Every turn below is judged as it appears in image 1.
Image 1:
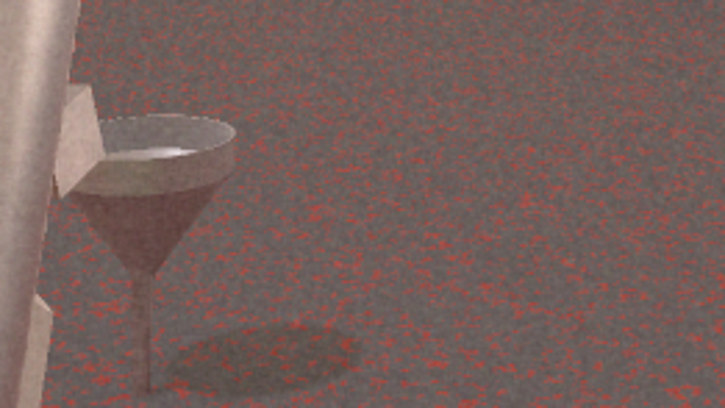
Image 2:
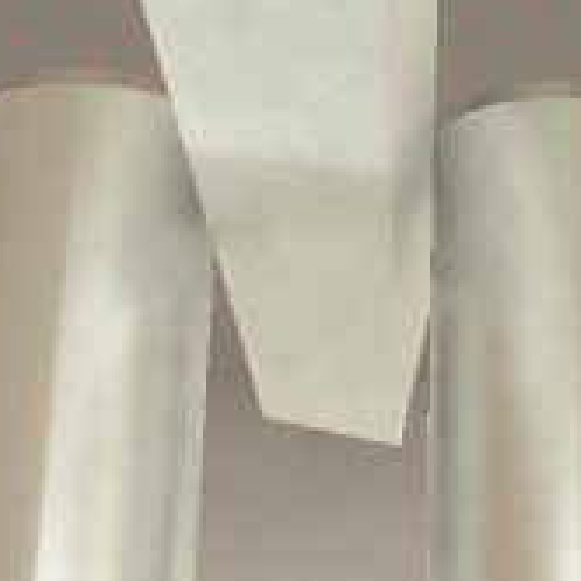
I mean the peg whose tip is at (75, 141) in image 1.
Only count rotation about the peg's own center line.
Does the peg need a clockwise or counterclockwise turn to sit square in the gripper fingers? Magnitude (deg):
Clockwise, 12 degrees
